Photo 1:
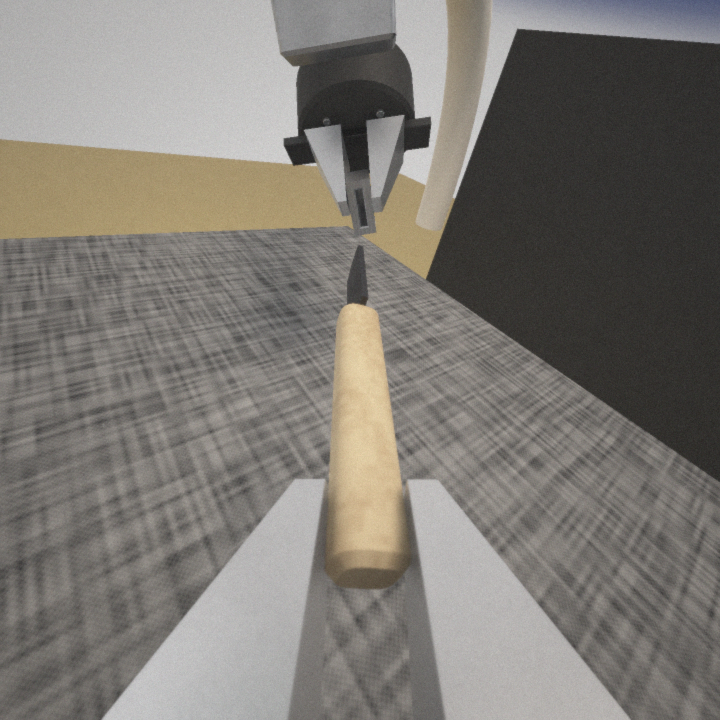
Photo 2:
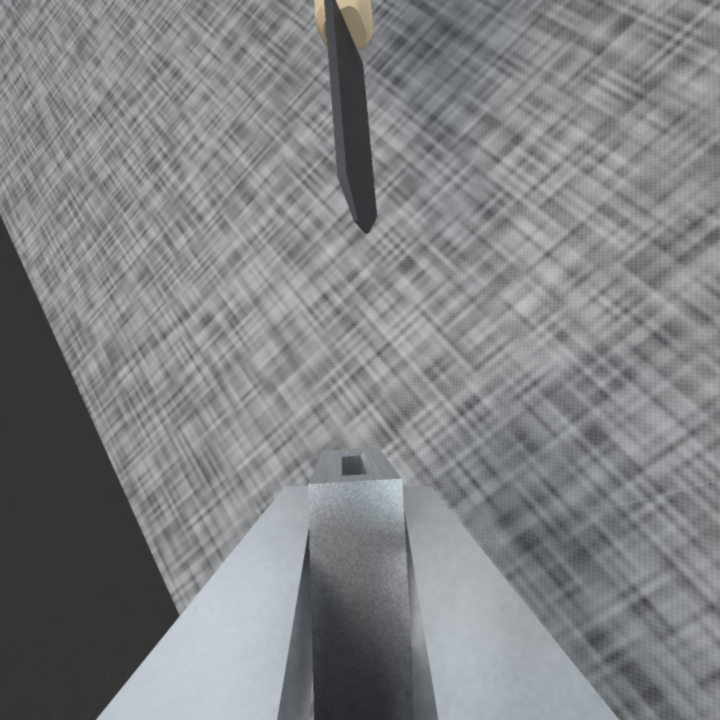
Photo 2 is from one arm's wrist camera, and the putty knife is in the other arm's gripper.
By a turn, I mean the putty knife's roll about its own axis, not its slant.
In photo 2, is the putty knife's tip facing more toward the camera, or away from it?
Toward

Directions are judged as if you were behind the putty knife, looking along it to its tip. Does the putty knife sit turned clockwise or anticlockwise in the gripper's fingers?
Clockwise
